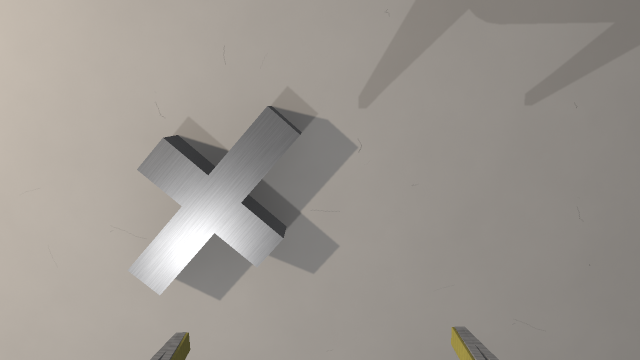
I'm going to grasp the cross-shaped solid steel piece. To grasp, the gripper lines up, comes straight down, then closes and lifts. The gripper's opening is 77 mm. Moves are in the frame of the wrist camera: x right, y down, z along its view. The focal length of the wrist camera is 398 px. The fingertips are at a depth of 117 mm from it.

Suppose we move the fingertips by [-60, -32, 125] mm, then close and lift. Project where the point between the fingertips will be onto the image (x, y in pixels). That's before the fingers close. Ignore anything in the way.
[222, 203]

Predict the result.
It's held firmly, and lifts cleanly.
